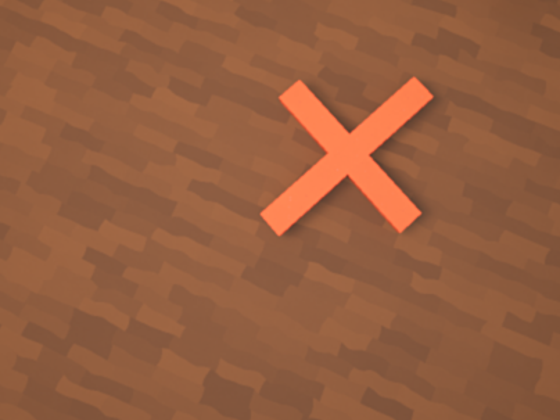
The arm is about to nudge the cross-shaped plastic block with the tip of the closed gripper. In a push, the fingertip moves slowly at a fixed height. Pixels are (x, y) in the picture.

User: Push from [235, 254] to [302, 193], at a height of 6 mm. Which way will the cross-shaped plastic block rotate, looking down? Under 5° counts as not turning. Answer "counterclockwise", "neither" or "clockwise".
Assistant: neither
